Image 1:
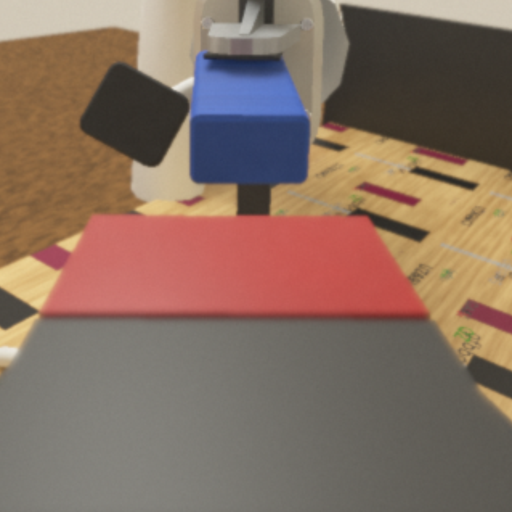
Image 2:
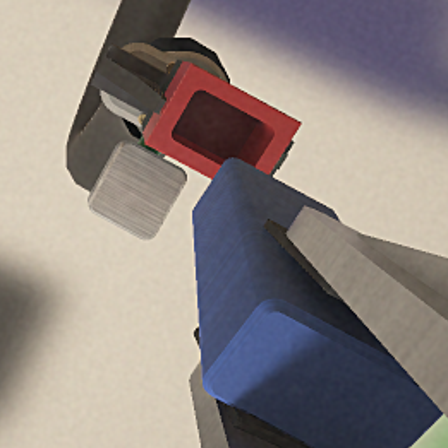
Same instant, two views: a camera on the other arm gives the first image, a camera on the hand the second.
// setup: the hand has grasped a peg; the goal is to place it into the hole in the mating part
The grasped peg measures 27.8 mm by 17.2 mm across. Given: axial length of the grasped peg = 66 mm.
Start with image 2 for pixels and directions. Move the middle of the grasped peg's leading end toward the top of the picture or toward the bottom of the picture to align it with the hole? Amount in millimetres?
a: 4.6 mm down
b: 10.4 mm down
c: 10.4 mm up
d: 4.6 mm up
c
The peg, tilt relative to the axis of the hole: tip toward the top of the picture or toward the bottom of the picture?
up
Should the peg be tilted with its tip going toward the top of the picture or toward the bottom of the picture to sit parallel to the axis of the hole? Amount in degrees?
7 deg down
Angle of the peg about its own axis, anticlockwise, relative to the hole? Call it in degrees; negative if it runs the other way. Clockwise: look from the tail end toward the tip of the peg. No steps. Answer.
0
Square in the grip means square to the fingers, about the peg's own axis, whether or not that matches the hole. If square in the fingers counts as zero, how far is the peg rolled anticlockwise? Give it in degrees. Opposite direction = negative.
0
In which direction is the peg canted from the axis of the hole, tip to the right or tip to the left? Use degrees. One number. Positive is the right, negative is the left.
4
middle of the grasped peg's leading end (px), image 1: (249, 152)
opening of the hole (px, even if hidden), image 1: (229, 308)
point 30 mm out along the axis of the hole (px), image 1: (226, 233)
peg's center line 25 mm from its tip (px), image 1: (244, 117)
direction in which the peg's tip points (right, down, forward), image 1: [0.02, 0.29, -0.96]
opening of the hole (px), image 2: (222, 133)
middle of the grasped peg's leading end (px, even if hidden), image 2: (261, 213)
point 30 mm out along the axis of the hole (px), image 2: (239, 148)
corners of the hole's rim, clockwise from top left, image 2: (197, 86), (278, 130), (246, 179), (168, 137)
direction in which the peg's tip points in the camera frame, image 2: [0.17, -0.36, 0.91]
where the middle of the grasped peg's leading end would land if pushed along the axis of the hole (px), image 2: (223, 166)
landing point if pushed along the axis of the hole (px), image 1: (268, 250)
